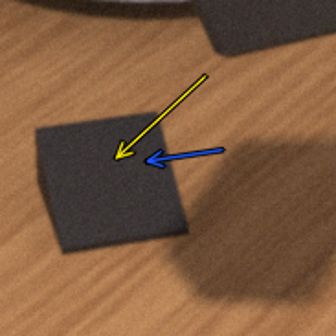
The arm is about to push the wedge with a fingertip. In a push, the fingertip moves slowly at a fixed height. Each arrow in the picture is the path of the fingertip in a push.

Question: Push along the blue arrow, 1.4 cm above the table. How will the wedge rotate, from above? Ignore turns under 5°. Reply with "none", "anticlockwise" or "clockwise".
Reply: none
